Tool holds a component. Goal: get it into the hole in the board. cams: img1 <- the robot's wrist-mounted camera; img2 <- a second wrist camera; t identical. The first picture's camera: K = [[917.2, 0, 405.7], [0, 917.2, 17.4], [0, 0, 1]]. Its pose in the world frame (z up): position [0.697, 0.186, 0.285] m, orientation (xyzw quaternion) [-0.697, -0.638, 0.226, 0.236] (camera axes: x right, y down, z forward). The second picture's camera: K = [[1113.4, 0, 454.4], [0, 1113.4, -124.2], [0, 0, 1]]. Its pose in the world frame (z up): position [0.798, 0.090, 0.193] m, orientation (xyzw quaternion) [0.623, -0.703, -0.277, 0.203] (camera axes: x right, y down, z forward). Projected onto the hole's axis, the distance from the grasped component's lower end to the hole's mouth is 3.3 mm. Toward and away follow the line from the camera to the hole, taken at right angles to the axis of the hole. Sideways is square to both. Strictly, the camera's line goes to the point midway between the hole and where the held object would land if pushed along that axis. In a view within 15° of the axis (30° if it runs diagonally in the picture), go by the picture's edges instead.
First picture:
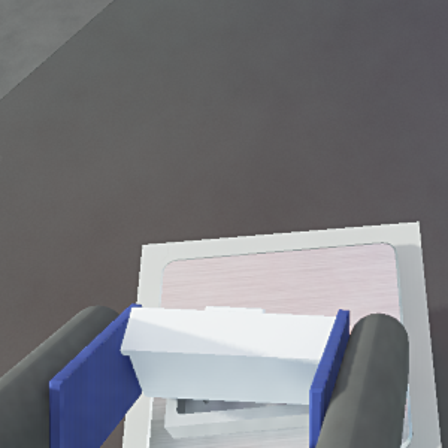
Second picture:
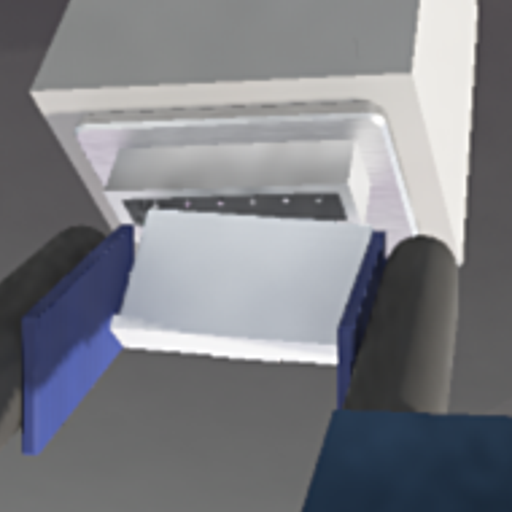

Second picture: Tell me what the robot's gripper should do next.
Tilt the component's tail end 10° towards the camera, pivoting on its leading end. Roll it 7° counterclockwise, as seen from its tail end. Move the component 6 mm left and 2 mm away from the camera. Then guide it straight in.
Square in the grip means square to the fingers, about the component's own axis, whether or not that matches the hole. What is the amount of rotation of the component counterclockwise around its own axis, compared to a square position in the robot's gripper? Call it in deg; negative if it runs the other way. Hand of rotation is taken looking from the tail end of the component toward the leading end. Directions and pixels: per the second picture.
0
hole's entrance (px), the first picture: (270, 384)
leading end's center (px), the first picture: (240, 381)
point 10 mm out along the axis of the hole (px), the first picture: (264, 369)
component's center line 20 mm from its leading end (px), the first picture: (230, 333)
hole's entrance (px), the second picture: (234, 210)
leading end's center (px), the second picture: (263, 226)
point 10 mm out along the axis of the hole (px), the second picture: (221, 261)
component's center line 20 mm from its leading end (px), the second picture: (239, 345)
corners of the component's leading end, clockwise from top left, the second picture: (147, 208), (373, 223), (377, 243), (159, 228)
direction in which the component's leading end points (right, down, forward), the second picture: [0.08, -0.76, 0.64]
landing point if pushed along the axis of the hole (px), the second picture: (267, 209)
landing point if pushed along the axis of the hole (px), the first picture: (242, 386)
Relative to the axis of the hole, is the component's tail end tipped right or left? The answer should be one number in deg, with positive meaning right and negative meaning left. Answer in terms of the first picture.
+7
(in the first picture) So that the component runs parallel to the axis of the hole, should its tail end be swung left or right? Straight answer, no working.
left
